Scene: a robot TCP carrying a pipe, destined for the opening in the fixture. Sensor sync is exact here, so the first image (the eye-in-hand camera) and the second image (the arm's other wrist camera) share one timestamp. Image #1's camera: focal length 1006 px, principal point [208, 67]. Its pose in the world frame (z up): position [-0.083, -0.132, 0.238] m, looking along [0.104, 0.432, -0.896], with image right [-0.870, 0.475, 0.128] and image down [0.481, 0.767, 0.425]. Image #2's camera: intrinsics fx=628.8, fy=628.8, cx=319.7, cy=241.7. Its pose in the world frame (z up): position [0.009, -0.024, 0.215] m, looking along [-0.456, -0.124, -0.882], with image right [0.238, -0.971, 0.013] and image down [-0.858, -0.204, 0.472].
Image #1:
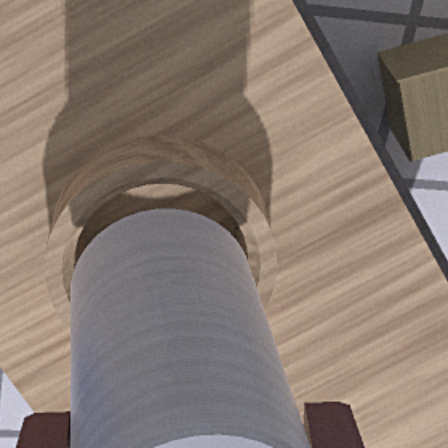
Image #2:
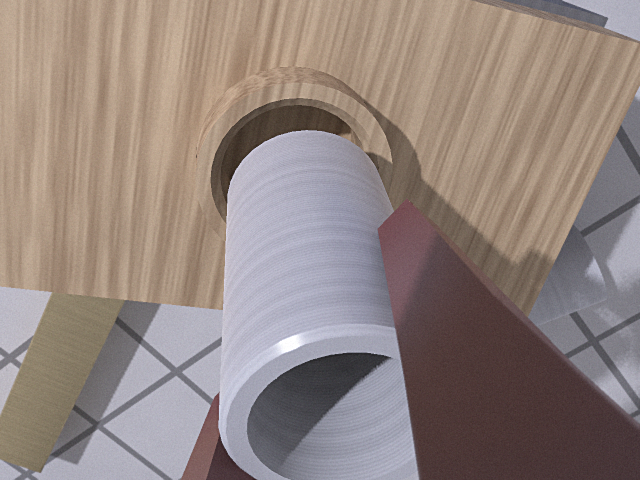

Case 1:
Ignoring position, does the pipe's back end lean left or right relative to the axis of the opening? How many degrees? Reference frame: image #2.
left, 4°
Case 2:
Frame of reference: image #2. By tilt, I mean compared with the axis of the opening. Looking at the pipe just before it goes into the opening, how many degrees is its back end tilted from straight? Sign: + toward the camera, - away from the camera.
-2°
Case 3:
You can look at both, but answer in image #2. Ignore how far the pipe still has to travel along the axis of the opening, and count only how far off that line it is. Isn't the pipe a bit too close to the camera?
No
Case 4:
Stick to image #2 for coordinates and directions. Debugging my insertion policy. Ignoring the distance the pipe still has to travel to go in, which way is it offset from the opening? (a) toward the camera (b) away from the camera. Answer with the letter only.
b
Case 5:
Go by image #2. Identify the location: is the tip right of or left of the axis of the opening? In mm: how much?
right, 0.6 mm
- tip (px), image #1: [161, 291]
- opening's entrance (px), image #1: [161, 269]
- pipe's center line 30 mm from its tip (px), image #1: [180, 404]
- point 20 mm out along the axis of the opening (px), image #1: [163, 332]
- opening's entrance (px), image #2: [296, 180]
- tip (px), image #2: [306, 203]
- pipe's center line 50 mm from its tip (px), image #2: [339, 395]
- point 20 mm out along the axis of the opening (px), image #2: [309, 227]
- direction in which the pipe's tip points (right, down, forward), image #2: [-0.10, -0.54, 0.83]
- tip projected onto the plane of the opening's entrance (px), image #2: [300, 183]
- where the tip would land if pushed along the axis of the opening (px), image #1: [161, 263]
